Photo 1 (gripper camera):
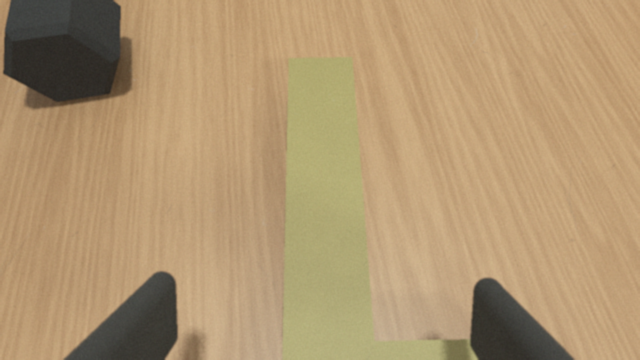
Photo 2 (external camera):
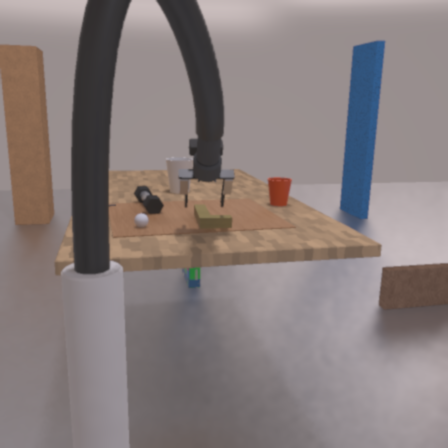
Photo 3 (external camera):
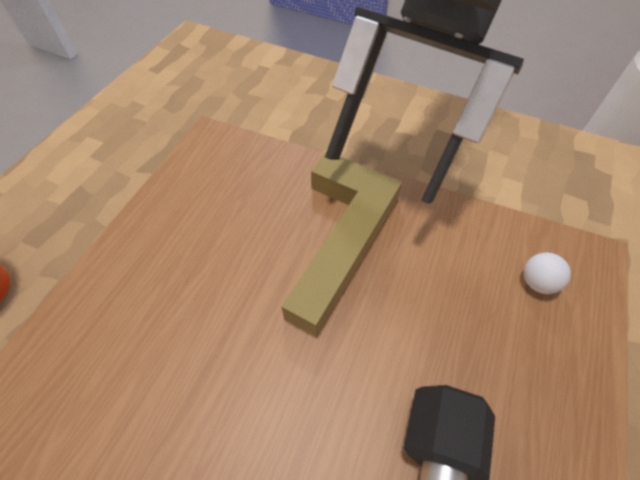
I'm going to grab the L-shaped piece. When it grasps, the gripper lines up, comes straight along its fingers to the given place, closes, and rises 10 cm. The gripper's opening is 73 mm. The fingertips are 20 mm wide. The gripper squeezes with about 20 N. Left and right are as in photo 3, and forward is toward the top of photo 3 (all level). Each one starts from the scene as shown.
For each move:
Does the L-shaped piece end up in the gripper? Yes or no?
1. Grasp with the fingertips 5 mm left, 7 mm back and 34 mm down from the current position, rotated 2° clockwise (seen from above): No
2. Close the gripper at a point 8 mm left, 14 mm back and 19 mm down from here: No
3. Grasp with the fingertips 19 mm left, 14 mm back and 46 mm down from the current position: No
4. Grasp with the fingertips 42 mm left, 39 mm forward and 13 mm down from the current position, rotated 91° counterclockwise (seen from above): No
